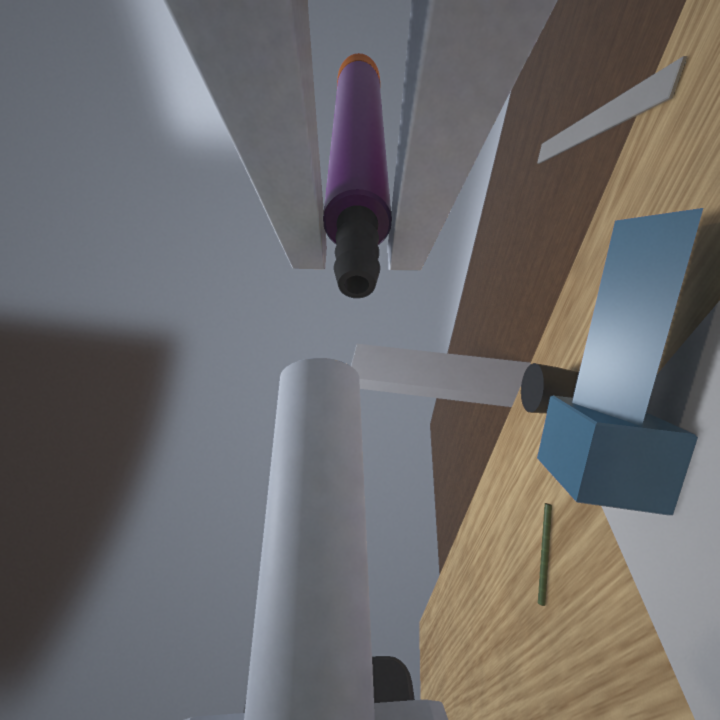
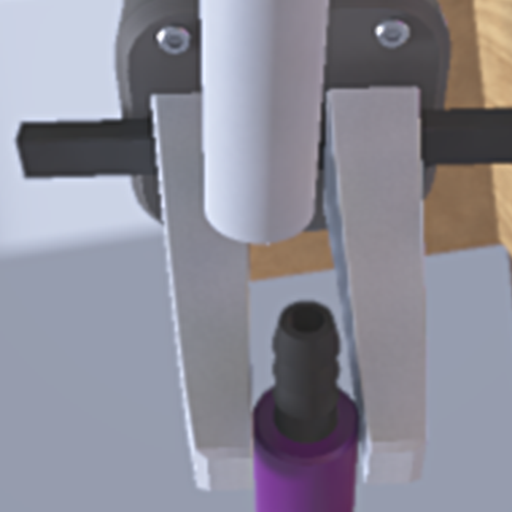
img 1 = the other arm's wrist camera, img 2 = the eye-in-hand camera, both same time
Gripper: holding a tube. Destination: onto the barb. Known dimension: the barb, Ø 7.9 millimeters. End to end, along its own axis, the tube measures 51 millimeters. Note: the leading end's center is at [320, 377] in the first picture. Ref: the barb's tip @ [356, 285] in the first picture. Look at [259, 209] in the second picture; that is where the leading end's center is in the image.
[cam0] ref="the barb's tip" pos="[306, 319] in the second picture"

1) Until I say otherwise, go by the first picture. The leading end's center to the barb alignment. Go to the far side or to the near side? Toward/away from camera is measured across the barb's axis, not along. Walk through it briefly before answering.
The first picture: leading end at [320, 377], barb at [356, 285]
The second picture: leading end at [259, 209], barb at [306, 319]
Let g be the gap along the axis, d the offset away from the first picture's camera, and s the offset to the right in the first picture
s ≈ -4.8 mm
In the first picture it looks 12.4 mm out along the axis: 0.69 g + 0.73 d + 0.05 s = 12.4
In the second picture it looks 10.5 mm out along the axis: 0.7 g - 0.71 d + 0.01 s = 10.5
Solving: g = 16.7 mm, d = 1.6 mm
Final answer: Near side
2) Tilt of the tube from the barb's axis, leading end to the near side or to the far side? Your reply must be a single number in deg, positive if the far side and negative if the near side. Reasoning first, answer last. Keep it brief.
If it were straight, the tube would be seen about 60° from end-on
It's seen about 60° from end-on
Its rear end leans 60 - 60 = 0°
Final answer: 0
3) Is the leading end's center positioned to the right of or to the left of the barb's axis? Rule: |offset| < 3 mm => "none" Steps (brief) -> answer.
Leading end at [320, 377], barb at [356, 285]
Gap along the axis ≈ 16.7 mm
Pushed straight on, it lands at [327, 290]
Its miss has a component of 29.2 px left
Scale that way ≈ 6.14 px/mm
Offset = 29.2 / 6.14 = 4.8 mm
Final answer: Left
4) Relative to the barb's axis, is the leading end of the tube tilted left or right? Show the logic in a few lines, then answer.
Leading end at [320, 377]
30 mm back along its center line: [311, 677]
If it were straight, that would be at [296, 680]
The difference has a component of 14.9 px right
At about 11.68 px/mm, that's 14.9 / 11.68 = 1.3 mm
Its rear end leans asin(1.3 / 30) = 2° that way, so its leading end points left
Final answer: Left
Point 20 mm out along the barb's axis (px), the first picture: [355, 395]
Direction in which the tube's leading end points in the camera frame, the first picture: [-0.04, -0.84, 0.54]
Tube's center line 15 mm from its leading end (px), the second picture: [262, 78]
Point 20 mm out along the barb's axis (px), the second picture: [308, 173]
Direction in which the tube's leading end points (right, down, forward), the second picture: [-0.03, 0.82, 0.57]
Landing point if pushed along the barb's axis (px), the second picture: [262, 329]
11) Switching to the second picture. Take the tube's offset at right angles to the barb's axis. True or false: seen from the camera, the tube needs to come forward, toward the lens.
False
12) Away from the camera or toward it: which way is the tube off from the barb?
toward
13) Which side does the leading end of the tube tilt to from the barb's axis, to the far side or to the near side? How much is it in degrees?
1° to the far side
